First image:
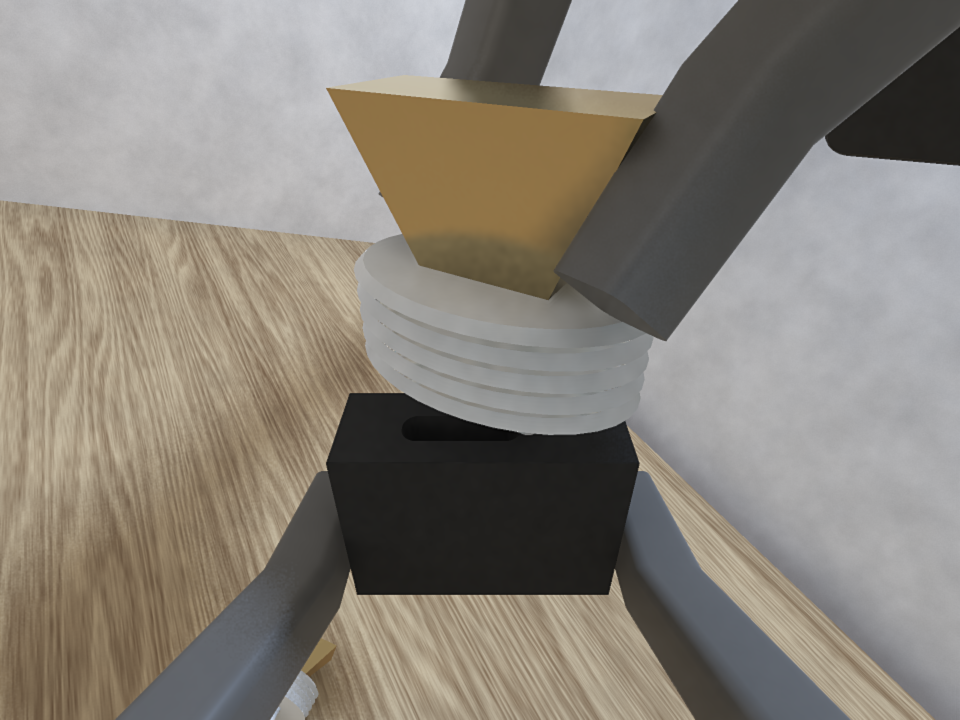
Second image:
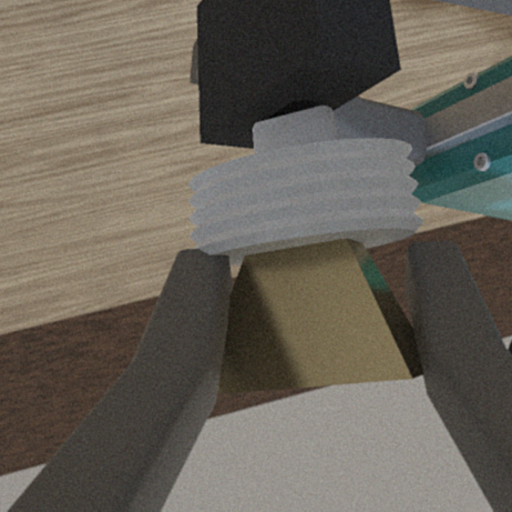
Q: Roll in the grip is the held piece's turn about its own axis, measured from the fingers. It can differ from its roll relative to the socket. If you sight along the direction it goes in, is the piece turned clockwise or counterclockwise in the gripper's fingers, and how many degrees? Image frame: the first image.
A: Counterclockwise, 24.6 degrees
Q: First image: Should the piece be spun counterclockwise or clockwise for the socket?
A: Counterclockwise
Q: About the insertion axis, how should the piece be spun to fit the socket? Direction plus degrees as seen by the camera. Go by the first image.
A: CCW 31.2°
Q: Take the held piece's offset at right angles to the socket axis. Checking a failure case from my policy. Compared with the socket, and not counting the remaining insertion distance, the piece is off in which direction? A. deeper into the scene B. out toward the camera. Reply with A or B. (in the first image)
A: A
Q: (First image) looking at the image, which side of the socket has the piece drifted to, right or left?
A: right
